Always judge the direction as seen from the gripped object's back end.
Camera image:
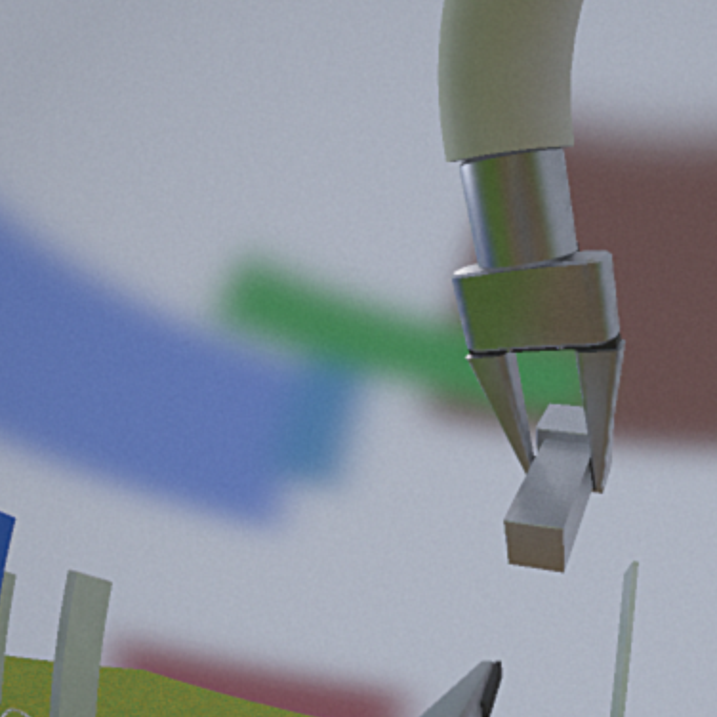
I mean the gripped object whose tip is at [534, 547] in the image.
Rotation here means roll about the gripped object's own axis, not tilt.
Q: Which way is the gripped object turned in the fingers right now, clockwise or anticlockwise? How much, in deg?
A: 8.0° anticlockwise
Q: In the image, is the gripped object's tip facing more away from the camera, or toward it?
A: toward
